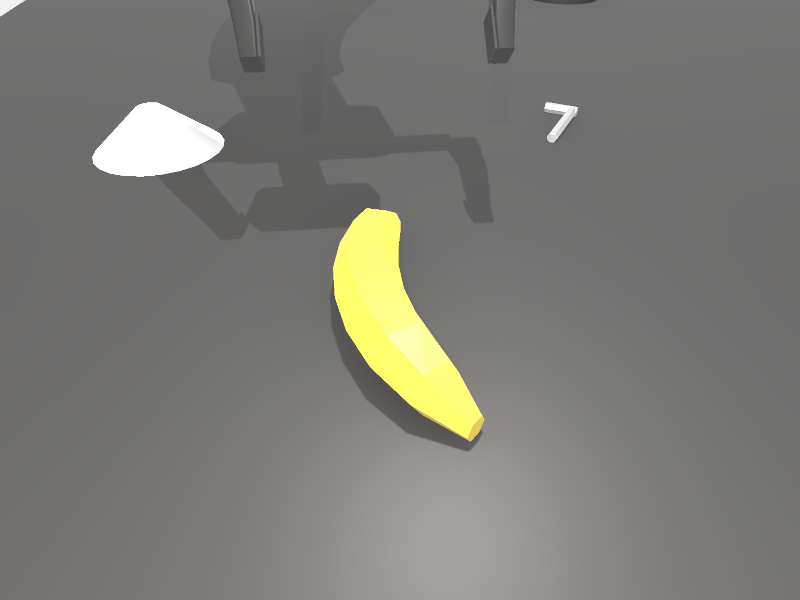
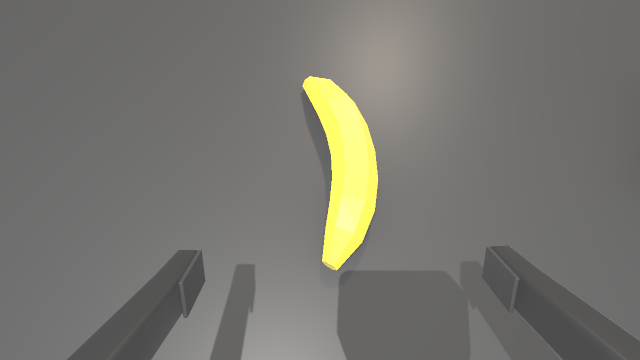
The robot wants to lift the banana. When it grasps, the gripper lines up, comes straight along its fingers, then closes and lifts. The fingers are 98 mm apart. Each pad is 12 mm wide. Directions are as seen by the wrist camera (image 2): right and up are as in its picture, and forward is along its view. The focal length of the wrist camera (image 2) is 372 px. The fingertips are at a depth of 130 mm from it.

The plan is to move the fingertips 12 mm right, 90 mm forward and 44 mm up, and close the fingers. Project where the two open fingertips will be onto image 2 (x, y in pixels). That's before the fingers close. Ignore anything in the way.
(272, 156) and (437, 154)

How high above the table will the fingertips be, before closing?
12 mm

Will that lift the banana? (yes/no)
yes

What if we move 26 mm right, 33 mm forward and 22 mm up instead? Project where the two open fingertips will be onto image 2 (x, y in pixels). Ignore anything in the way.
(288, 197) and (510, 194)

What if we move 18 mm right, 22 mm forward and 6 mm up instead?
(264, 237) and (503, 234)
